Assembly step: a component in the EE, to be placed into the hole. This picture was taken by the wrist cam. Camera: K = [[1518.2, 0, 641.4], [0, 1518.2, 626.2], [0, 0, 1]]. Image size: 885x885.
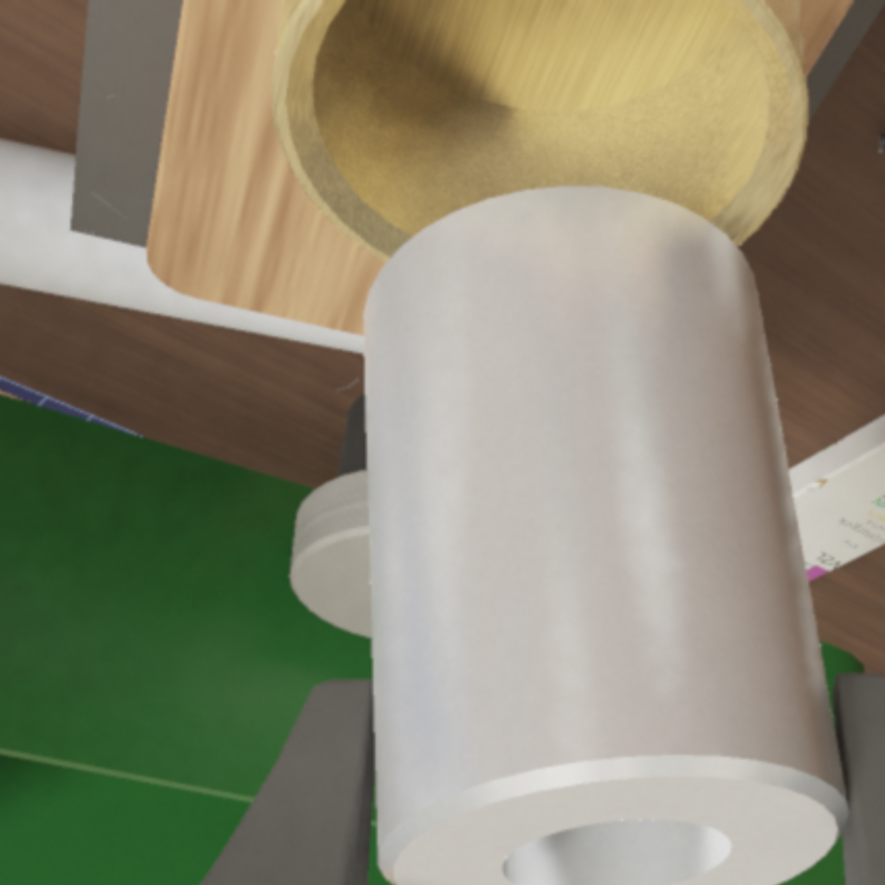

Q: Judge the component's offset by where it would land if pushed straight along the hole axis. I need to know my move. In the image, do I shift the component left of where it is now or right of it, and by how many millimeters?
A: Left of it, 2.2 mm

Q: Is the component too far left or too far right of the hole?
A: right

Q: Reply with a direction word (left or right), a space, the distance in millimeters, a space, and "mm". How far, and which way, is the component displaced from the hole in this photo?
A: right 2.2 mm

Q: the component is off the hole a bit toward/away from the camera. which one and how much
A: away, 12.8 mm

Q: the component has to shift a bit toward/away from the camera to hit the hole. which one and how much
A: toward, 12.8 mm

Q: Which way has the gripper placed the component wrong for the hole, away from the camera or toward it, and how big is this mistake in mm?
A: Away from the camera, 12.8 mm.

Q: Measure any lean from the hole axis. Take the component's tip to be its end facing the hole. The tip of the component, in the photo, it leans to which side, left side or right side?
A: left

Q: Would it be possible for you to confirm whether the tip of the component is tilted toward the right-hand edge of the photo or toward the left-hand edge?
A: It is tilted toward the left-hand edge.

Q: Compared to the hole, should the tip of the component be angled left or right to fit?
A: Right.
